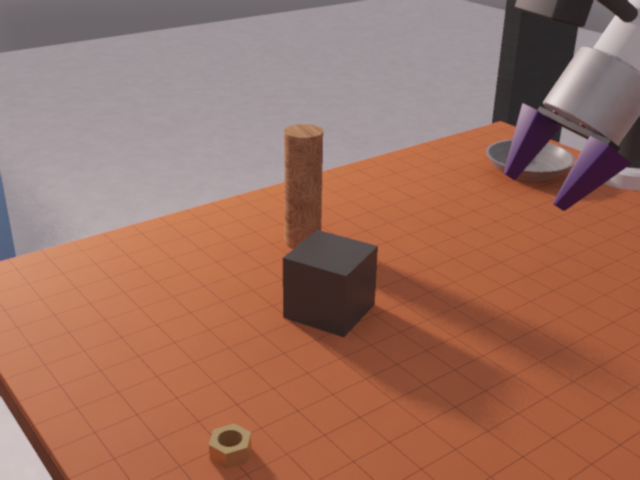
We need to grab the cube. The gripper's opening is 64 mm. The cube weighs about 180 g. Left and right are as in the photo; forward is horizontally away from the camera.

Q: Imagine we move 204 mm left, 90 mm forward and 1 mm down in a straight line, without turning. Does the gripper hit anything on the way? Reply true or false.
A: true
